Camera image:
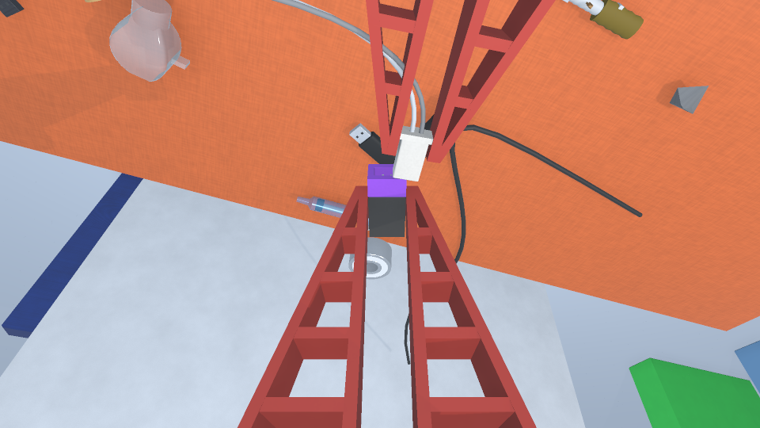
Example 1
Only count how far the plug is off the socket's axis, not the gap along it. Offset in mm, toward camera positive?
6 mm
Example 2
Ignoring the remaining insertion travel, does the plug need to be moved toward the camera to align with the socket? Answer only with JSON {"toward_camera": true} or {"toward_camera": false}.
{"toward_camera": false}
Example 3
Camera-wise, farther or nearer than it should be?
Nearer
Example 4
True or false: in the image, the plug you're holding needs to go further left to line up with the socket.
True
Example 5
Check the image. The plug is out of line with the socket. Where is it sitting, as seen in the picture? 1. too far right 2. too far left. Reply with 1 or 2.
1
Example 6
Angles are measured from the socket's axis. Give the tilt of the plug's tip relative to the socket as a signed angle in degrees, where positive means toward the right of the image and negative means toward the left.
-11°
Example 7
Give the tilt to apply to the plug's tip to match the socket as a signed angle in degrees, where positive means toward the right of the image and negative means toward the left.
+11°
